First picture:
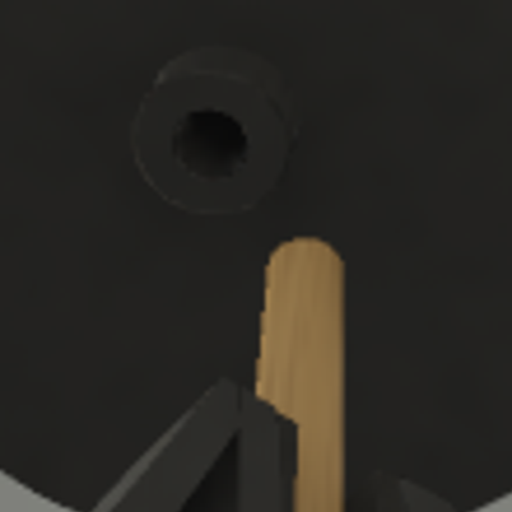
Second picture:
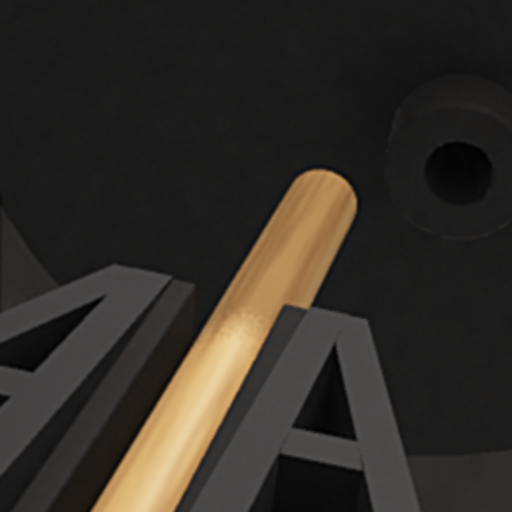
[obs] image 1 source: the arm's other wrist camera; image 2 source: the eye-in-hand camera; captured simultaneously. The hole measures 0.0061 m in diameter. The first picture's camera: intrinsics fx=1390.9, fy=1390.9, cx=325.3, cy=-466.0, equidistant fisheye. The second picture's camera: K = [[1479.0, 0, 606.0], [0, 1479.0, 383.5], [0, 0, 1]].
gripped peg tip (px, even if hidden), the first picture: (305, 267)
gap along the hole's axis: 10 mm
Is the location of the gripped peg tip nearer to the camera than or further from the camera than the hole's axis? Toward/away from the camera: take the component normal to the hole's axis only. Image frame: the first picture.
further
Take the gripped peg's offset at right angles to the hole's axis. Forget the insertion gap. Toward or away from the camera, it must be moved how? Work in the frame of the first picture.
Toward the camera
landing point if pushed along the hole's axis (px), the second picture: (337, 153)
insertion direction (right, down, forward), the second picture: [-0.03, -0.53, 0.85]
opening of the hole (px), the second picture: (458, 174)
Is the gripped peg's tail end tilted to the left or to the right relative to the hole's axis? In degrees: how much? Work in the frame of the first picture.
right, 4.6°
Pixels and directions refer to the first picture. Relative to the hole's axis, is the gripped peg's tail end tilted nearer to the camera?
no
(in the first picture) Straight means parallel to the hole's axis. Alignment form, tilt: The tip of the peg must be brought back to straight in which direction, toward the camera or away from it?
The tip must be brought back 2.7° away from the camera.
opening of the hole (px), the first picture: (210, 145)
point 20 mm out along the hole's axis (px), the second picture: (445, 280)
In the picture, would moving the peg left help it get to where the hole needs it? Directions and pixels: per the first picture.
Yes
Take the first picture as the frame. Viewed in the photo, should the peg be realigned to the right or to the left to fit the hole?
Left
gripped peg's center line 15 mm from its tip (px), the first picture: (300, 374)
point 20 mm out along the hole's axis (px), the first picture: (165, 245)
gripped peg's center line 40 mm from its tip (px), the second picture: (176, 467)
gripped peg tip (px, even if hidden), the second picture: (323, 200)
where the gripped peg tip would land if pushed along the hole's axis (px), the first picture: (315, 217)
